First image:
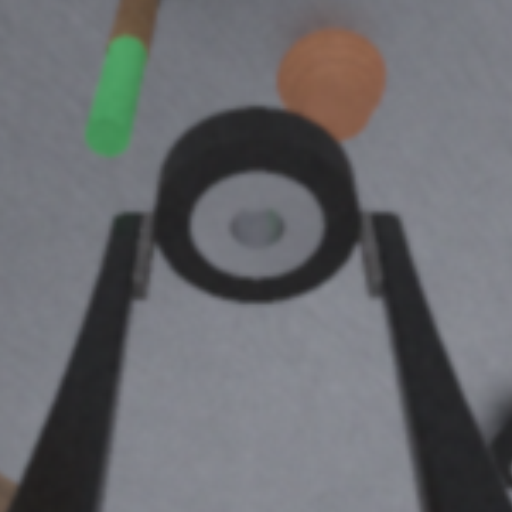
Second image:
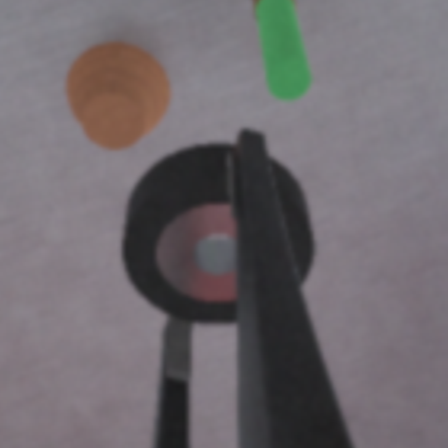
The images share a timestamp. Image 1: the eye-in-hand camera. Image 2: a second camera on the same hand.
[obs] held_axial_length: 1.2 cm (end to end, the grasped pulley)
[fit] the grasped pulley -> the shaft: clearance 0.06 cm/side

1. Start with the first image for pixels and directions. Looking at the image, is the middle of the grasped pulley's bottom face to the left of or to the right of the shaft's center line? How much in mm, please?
Right, 31.4 mm
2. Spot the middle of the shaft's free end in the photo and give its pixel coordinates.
[107, 137]
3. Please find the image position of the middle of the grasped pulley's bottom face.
[256, 190]
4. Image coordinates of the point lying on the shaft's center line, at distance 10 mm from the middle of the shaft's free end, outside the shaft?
[100, 164]
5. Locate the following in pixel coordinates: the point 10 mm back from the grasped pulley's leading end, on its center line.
[257, 220]
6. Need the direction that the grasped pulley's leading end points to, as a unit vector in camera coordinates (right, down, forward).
[-0.01, -0.62, 0.78]
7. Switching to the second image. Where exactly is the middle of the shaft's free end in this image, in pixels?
[289, 80]
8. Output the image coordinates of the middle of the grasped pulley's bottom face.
[217, 220]
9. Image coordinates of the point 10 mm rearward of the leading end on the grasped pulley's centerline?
[218, 248]
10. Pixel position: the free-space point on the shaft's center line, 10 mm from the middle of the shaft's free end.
[293, 103]
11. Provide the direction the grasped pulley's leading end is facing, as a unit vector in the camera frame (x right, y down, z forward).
[-0.01, -0.62, 0.78]
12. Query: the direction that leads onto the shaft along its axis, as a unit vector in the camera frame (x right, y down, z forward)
[-0.01, -0.62, 0.78]
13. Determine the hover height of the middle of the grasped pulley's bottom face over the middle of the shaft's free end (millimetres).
10.8 mm
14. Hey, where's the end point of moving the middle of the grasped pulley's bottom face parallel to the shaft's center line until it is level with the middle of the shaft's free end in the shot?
[216, 192]
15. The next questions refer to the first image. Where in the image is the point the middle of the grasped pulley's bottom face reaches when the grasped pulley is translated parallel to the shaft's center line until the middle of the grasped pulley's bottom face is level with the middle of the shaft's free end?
[256, 161]
